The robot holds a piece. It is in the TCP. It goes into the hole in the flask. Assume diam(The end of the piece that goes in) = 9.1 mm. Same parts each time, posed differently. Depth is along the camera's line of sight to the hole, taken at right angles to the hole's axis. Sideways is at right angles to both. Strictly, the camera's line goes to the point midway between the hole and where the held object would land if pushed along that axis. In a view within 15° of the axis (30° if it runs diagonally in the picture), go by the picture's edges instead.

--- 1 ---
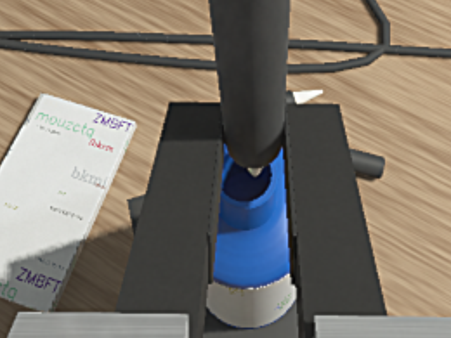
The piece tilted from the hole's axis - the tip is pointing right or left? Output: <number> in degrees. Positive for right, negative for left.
1
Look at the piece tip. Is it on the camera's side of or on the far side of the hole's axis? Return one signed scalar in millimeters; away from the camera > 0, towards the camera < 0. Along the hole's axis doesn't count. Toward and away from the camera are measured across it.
0
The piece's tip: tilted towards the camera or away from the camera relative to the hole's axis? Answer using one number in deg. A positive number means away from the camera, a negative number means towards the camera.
-1
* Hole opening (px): x=244, y=174

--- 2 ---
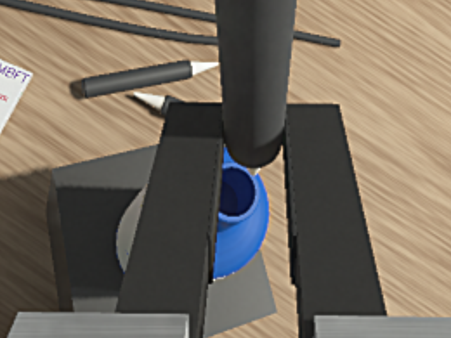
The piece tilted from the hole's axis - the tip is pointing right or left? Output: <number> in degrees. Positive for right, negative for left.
16
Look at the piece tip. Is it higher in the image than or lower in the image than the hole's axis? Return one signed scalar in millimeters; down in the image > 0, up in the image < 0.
0
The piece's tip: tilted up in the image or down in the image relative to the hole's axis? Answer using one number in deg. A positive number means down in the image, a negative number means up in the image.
8
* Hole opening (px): x=232, y=191

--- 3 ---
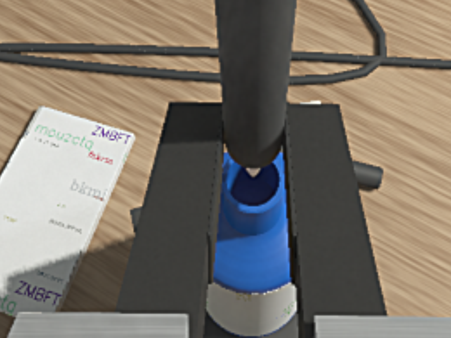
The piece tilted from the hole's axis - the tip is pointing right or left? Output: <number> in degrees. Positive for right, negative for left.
0
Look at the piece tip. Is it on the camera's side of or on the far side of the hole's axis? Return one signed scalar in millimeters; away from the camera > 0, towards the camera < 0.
0
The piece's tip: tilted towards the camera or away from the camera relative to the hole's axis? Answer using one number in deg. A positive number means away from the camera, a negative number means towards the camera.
0
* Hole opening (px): x=253, y=179

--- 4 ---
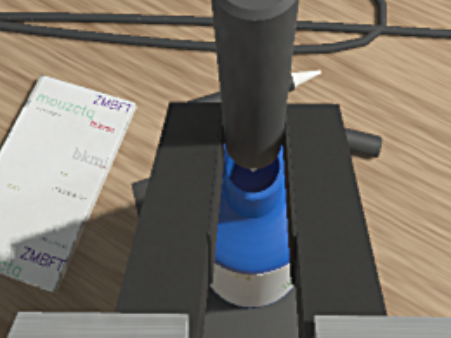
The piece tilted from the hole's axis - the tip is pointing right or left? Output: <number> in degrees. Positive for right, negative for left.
0
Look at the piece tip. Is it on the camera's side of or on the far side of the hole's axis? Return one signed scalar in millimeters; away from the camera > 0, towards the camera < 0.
-1
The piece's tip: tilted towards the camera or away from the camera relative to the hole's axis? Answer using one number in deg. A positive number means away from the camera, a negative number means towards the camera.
0
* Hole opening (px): x=253, y=165

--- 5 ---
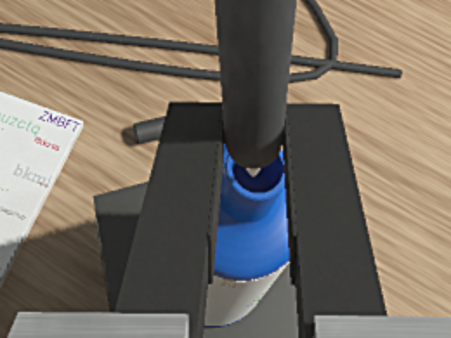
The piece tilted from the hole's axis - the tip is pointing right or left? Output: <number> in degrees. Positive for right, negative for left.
8
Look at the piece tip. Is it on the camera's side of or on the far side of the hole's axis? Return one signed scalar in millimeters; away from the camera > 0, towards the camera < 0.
-4
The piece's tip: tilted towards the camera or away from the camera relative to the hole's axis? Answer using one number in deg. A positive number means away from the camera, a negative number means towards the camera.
3
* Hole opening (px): x=257, y=167

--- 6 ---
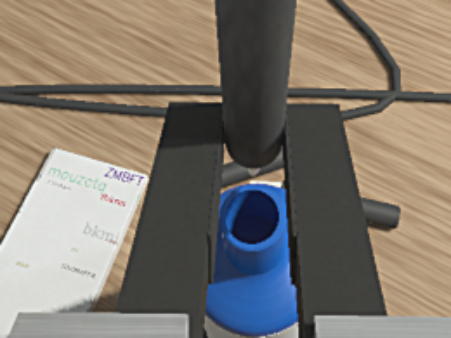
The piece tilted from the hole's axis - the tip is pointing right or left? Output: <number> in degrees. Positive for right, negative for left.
-2
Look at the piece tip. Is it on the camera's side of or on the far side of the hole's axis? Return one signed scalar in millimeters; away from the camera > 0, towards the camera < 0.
7
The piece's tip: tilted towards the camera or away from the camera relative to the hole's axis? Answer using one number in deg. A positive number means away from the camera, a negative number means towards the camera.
4
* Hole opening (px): x=252, y=216
